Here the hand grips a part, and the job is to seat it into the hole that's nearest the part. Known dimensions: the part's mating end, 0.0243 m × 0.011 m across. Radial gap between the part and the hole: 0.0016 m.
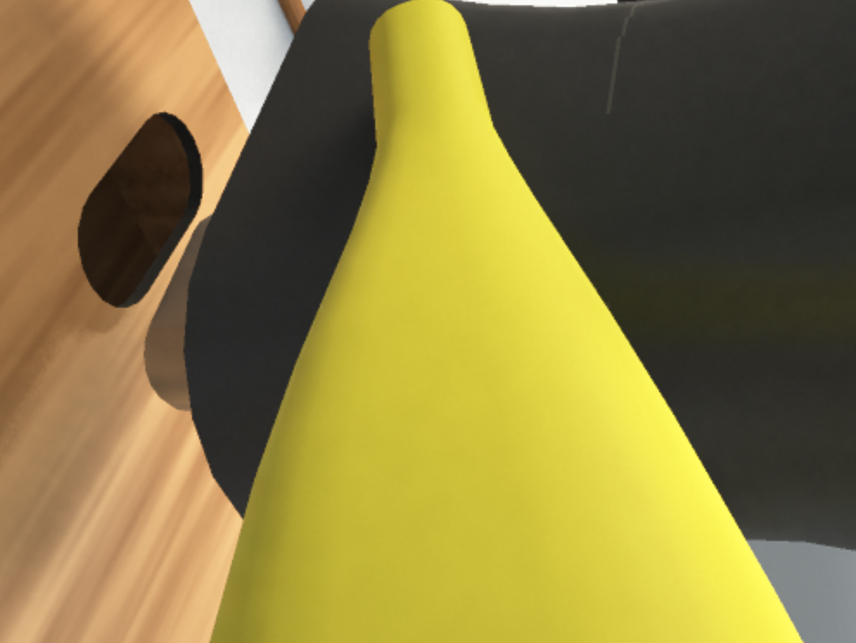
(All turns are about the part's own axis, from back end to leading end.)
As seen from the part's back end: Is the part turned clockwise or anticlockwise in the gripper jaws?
Anticlockwise
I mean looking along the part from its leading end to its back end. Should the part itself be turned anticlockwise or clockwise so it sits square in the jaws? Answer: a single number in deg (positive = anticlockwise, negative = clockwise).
8
